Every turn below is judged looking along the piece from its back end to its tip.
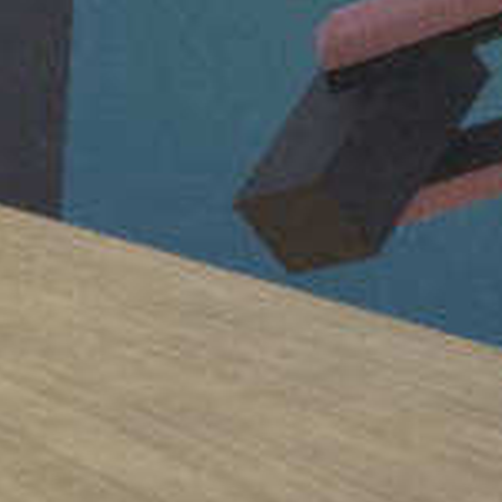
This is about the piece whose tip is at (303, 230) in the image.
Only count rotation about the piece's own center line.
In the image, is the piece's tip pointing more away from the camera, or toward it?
Toward

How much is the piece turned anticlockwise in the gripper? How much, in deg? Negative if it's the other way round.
-22

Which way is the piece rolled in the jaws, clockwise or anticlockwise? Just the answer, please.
Clockwise
